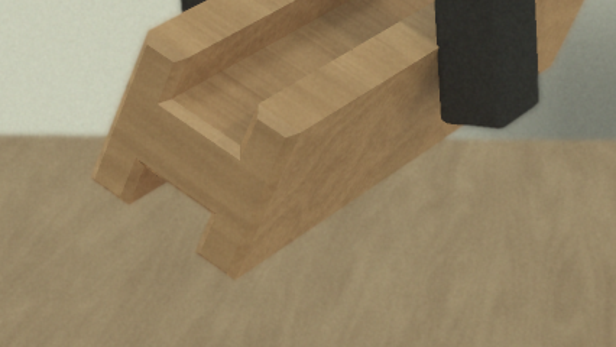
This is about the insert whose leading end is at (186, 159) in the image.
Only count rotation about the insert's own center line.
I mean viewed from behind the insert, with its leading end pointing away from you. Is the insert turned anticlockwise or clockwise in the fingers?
Anticlockwise
